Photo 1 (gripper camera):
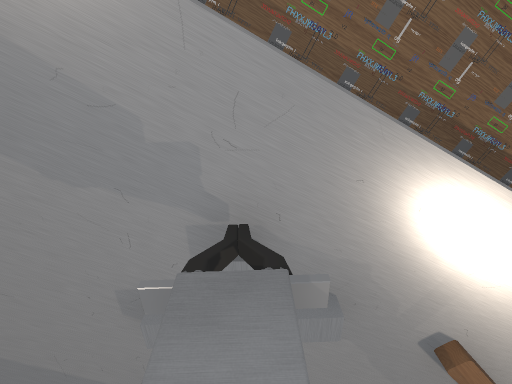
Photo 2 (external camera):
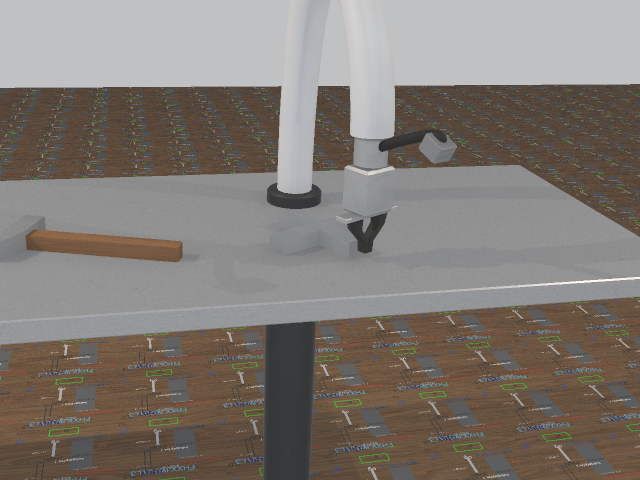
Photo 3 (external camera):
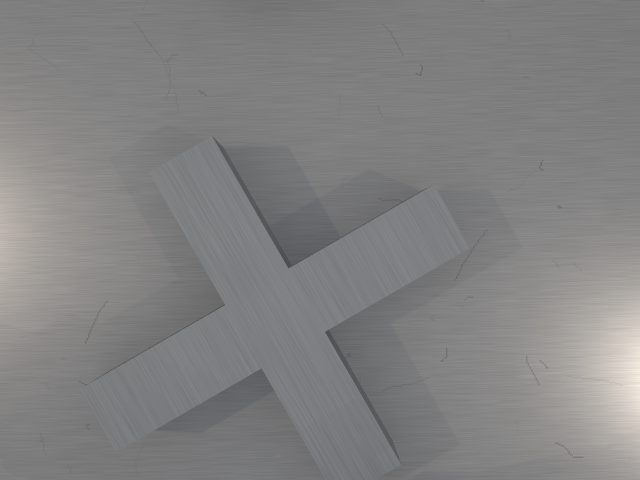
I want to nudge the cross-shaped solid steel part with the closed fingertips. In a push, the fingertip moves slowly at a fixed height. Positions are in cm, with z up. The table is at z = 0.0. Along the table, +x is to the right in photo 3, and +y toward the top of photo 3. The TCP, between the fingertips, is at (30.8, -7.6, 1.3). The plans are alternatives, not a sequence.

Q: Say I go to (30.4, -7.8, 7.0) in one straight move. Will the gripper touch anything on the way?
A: No.

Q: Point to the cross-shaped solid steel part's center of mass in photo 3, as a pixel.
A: (277, 314)

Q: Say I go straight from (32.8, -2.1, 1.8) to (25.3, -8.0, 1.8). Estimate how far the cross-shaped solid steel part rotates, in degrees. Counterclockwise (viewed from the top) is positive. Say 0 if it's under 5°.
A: -40

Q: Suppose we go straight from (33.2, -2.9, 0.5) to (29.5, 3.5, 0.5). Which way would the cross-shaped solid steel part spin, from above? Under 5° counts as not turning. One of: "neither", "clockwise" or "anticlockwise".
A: anticlockwise

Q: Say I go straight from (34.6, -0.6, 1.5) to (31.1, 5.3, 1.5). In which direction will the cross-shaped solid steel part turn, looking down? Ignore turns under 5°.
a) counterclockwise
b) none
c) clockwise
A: a
